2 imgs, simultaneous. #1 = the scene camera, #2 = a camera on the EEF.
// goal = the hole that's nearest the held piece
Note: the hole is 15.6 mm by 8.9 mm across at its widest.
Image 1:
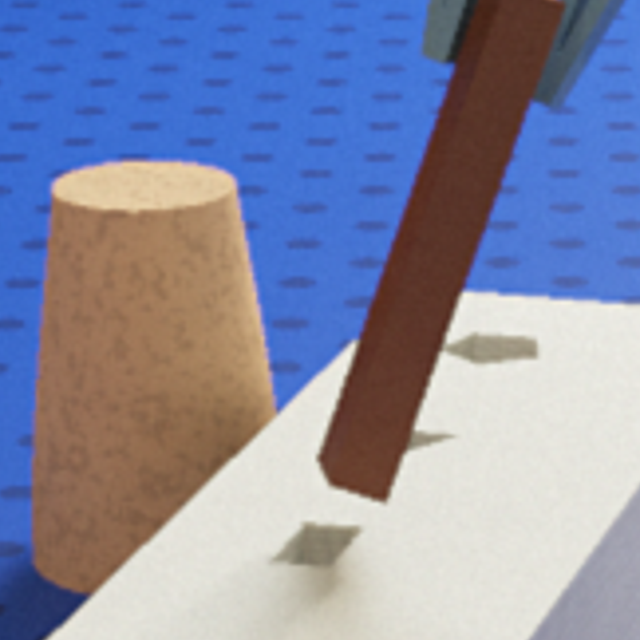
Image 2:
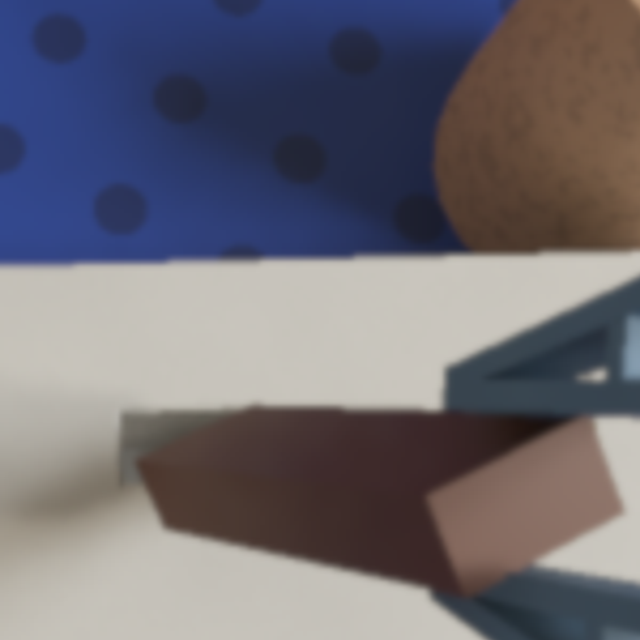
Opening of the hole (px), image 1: (315, 544)
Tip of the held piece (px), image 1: (350, 482)
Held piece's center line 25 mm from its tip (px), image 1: (410, 314)
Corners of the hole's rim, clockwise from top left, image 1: (302, 522), (362, 528), (328, 566), (266, 560)
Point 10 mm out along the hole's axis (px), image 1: (312, 476)
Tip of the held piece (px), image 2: (207, 466)
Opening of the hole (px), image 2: (187, 444)
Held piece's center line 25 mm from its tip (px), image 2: (292, 476)
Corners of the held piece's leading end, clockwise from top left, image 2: (133, 460), (251, 403), (279, 472), (163, 530)
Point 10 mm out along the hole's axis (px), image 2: (195, 421)
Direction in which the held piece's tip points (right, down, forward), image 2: [-0.36, -0.08, 0.93]
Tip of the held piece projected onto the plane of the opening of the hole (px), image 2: (199, 486)
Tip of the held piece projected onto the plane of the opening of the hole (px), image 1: (352, 544)

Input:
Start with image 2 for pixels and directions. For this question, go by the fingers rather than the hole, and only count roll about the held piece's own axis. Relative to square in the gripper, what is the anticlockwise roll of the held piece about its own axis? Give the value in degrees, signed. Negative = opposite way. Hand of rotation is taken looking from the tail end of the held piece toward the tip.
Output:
+28

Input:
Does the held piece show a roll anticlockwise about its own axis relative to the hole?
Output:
Yes

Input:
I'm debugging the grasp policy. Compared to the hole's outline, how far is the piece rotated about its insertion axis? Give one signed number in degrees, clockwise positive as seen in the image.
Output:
-24°

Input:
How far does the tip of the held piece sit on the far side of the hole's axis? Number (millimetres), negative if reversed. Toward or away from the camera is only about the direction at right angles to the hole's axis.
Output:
-4.3

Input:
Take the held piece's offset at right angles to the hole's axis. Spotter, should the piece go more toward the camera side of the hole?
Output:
No

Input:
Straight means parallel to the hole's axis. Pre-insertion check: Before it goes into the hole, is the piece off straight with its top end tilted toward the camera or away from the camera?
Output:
Its top end is tilted 11° toward the camera.

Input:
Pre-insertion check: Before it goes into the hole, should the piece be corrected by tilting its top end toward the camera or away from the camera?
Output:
Its top end should be tilted 11° away from the camera.

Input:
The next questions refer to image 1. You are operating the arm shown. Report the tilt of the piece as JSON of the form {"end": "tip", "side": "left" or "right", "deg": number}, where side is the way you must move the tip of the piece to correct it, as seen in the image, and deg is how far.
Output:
{"end": "tip", "side": "right", "deg": 21}

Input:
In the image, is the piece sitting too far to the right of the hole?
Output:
Yes
